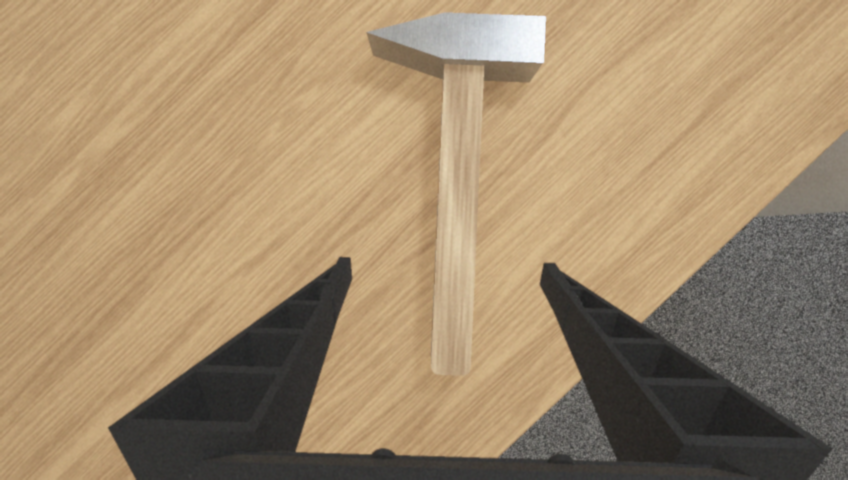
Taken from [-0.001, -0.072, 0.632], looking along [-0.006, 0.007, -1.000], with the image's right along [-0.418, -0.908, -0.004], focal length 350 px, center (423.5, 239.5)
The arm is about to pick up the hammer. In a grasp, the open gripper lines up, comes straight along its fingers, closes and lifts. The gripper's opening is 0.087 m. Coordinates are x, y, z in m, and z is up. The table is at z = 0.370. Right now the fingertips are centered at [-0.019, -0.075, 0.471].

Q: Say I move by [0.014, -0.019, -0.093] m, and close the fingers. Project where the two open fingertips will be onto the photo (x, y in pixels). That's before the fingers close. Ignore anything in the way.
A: [394, 228] and [514, 231]

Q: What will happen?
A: It swings in the fingers, since they grip too far from its center of mass.

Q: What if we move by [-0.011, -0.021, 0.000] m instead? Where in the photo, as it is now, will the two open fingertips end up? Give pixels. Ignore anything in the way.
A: [404, 271] and [593, 276]

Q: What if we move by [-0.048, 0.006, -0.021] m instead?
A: [388, 352] and [554, 357]

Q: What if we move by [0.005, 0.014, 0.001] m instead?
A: [319, 270] and [509, 275]

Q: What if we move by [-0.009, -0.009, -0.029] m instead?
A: [384, 271] and [545, 276]

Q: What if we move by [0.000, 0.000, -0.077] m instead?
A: [375, 258] and [503, 261]

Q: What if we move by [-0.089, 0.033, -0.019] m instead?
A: [374, 447] and [542, 452]

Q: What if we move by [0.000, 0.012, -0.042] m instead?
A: [347, 270] and [497, 274]

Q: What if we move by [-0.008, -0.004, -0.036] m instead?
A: [378, 272] and [532, 276]
